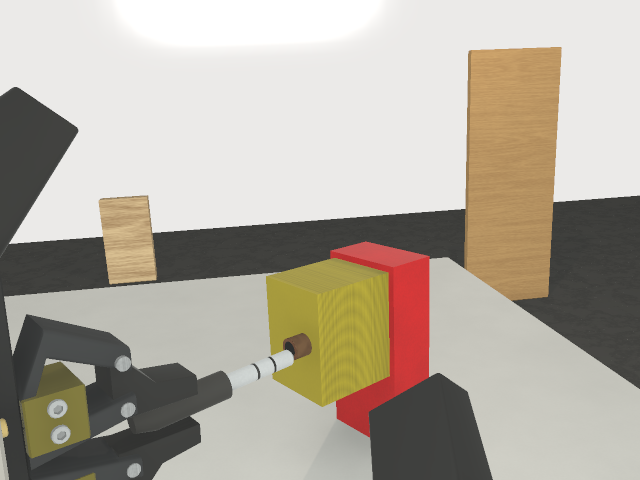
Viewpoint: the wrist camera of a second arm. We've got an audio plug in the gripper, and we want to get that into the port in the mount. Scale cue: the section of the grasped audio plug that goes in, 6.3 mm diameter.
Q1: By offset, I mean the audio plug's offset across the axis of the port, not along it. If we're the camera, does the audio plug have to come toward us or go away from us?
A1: away from us
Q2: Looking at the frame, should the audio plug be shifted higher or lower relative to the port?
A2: Higher
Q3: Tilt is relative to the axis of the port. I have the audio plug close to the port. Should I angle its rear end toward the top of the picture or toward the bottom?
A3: Top
